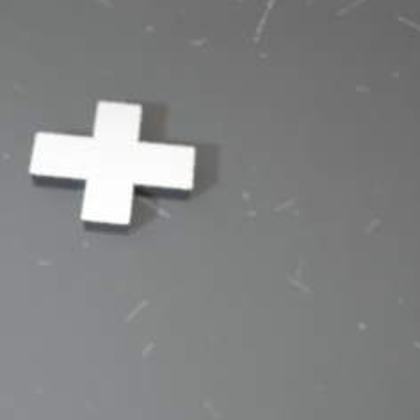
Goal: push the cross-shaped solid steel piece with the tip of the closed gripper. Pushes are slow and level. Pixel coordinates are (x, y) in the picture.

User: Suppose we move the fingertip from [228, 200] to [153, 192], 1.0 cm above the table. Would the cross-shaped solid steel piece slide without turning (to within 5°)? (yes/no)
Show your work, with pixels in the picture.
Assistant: In the picture, it goes mostly left.
The center of mass is at [113, 167].
The push's line passes below the center of mass.
Pushing left, below the center of mass, turns it clockwise.
Answer: no
